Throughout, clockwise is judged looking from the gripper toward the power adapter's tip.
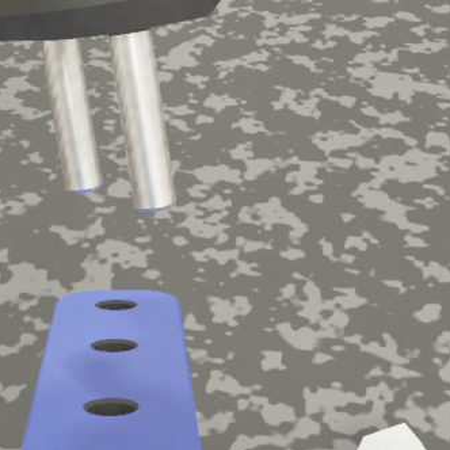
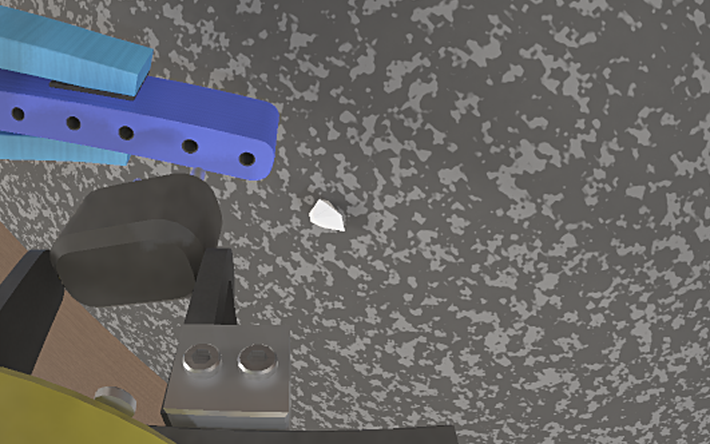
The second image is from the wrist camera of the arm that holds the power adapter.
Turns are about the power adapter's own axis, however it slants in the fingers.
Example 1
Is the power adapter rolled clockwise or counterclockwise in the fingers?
Counterclockwise
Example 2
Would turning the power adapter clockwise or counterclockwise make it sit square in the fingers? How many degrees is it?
9° clockwise
